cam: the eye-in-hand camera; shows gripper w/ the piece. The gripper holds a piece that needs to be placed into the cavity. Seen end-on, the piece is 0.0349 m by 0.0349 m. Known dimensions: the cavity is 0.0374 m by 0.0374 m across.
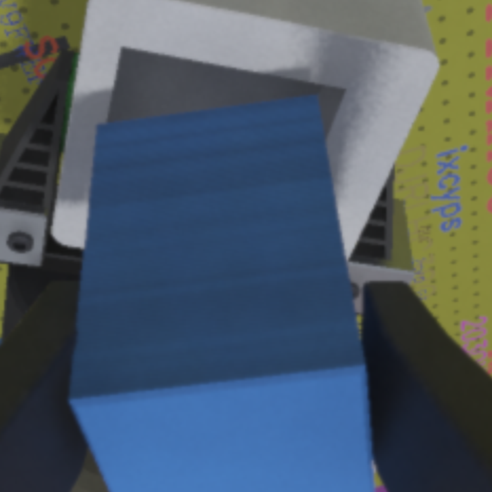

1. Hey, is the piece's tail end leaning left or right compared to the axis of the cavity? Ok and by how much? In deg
right, 2°

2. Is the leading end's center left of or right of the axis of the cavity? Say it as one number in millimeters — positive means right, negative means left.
2.0

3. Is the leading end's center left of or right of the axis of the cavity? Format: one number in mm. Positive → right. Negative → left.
2.0

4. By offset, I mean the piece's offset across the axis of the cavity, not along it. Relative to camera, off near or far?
Far

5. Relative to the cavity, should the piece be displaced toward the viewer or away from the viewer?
Toward the viewer

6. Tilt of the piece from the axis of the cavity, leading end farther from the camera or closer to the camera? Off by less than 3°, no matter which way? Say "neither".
neither

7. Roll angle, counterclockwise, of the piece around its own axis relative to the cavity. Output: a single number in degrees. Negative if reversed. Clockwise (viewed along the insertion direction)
21

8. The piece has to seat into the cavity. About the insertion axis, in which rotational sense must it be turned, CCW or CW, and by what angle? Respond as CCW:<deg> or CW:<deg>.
CW:21

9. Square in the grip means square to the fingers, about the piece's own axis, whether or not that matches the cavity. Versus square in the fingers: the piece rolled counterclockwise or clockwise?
counterclockwise

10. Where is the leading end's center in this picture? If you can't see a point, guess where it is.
(222, 186)

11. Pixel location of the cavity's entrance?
(210, 152)

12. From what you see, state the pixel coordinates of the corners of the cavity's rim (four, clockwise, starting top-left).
(121, 46), (346, 89), (285, 240), (89, 208)

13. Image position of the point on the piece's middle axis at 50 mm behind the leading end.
(235, 453)

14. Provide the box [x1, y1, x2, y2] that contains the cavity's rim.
[89, 46, 346, 240]

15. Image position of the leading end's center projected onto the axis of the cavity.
(210, 182)

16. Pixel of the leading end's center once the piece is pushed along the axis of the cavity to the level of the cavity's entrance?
(222, 156)
